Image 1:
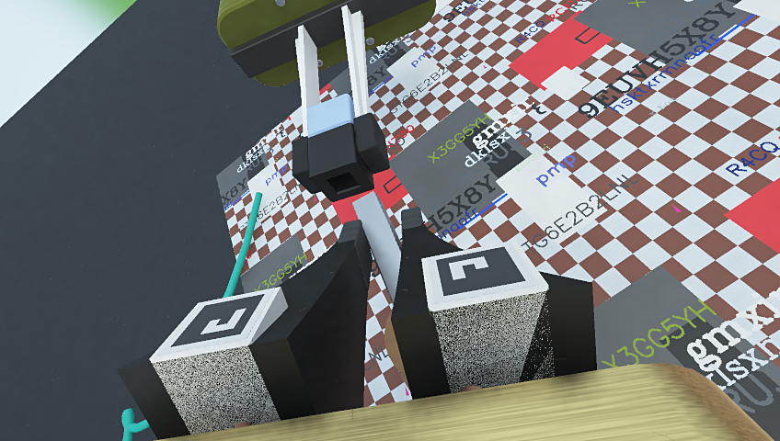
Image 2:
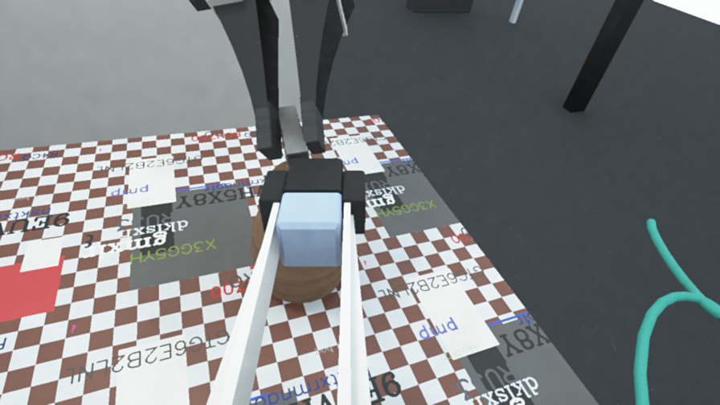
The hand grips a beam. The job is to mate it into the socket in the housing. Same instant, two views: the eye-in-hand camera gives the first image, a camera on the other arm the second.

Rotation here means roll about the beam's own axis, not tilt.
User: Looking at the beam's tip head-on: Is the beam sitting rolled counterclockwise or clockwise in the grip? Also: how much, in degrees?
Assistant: clockwise, 9°
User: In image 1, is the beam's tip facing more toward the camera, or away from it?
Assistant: away
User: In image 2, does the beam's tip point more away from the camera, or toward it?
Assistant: toward
